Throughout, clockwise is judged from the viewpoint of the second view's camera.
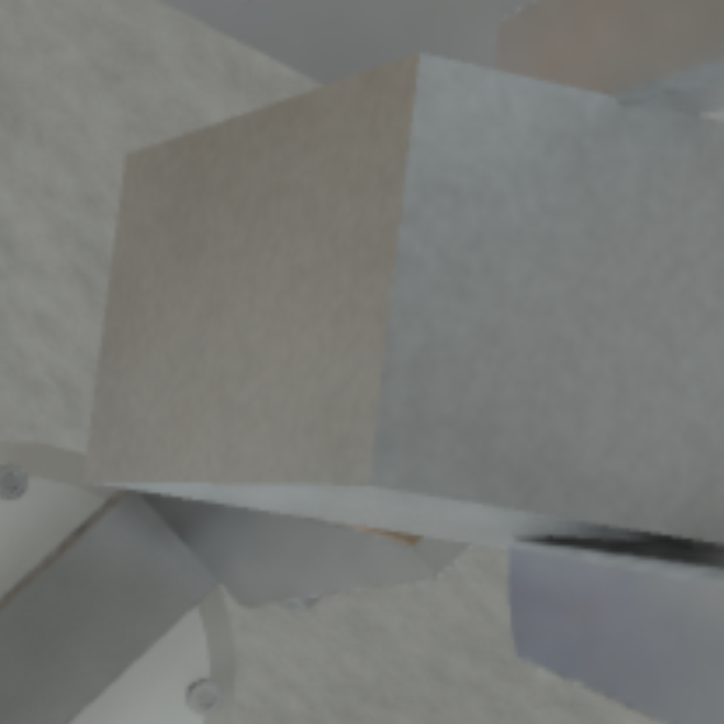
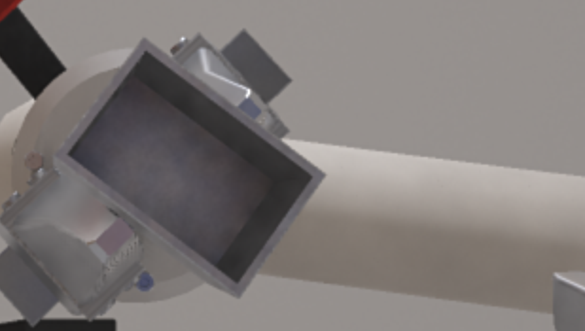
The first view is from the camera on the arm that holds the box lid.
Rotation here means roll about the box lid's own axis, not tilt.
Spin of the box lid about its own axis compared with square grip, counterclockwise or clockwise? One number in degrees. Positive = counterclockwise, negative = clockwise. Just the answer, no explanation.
+10
